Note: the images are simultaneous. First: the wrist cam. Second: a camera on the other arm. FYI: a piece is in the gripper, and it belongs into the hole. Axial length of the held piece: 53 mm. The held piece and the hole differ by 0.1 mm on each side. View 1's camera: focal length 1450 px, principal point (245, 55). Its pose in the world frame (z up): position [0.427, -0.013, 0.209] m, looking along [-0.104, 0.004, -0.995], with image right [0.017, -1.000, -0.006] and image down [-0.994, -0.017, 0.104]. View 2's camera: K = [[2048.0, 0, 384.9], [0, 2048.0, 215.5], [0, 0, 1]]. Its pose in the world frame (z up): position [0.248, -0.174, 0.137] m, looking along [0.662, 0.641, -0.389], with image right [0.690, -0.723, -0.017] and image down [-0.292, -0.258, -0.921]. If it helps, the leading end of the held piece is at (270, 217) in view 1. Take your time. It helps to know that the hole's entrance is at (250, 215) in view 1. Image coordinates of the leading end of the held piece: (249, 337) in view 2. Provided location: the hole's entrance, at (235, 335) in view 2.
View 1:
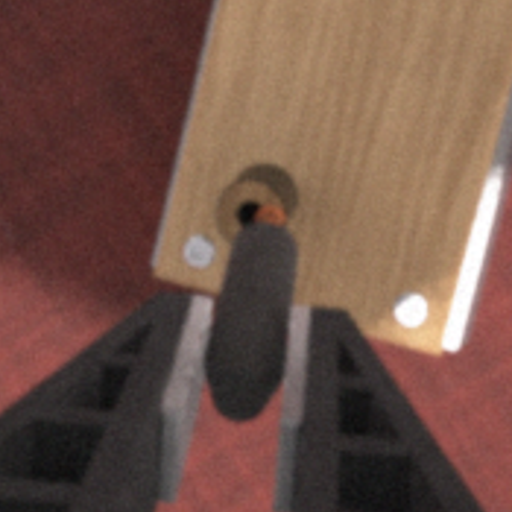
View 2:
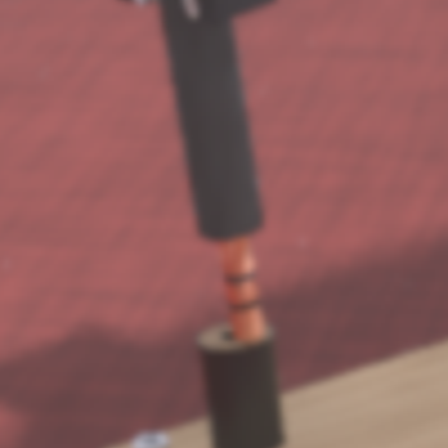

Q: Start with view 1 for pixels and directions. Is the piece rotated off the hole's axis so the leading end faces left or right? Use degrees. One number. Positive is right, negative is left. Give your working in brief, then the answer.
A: Leading end at (270, 217)
50 mm back along its center line: (241, 382)
If it were straight, that would be at (202, 319)
The difference has a component of 38.9 px right
At about 11.06 px/mm, that's 38.9 / 11.06 = 3.5 mm
Its rear end leans asin(3.5 / 50) = 4° that way, so its leading end points left
Answer: -4

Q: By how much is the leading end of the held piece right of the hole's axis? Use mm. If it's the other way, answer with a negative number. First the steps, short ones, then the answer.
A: Leading end at (270, 217), hole at (250, 215)
Gap along the axis ≈ 0.3 mm
Pushed straight in, it lands at (271, 217)
Its miss has a component of 20.4 px right
Scale that way ≈ 8.02 px/mm
Offset = 20.4 / 8.02 = 2.5 mm
Answer: 2.5

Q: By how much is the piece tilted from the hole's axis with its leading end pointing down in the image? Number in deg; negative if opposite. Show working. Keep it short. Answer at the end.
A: Leading end at (270, 217)
50 mm back along its center line: (241, 382)
If it were straight, that would be at (202, 319)
The difference has a component of 62.5 px down in the image
At about 11.0 px/mm, that's 62.5 / 11.0 = 5.7 mm
Its rear end leans asin(5.7 / 50) = 7° that way, so its leading end points up in the image
Answer: -7
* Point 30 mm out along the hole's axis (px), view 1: (211, 267)
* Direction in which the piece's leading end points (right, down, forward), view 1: [0.07, -0.18, 0.98]
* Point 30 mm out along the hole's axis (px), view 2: (205, 83)
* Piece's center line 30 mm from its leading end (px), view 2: (209, 93)
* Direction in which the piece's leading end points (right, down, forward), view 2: [0.12, 0.91, 0.40]
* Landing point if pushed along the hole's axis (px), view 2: (249, 339)
